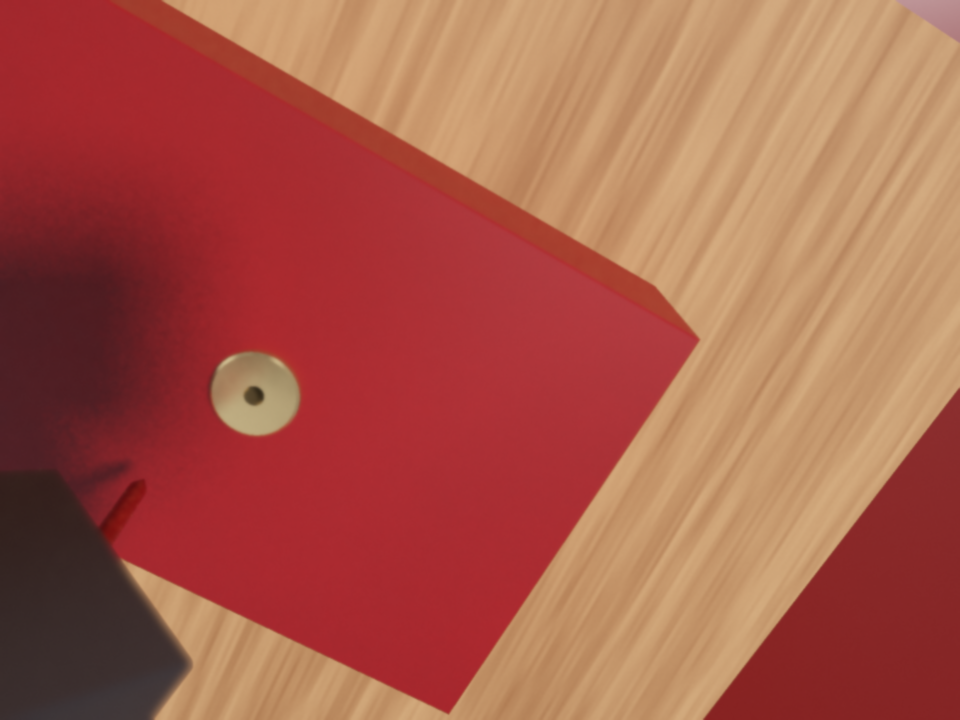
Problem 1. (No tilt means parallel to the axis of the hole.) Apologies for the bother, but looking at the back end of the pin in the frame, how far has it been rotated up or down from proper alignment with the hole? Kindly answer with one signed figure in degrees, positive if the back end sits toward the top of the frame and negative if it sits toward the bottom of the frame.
+5°
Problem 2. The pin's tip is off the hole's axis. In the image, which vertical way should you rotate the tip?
Up
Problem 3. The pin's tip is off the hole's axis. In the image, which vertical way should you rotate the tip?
Up
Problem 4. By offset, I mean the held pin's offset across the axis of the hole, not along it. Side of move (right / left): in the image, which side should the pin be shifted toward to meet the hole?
Right
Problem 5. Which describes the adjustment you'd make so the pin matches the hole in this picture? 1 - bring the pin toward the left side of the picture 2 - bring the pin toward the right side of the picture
2
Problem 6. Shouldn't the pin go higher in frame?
Yes
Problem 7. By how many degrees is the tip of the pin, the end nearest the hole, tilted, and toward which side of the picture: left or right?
7° to the left
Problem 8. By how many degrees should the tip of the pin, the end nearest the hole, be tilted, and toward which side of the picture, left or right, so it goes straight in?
7° to the right
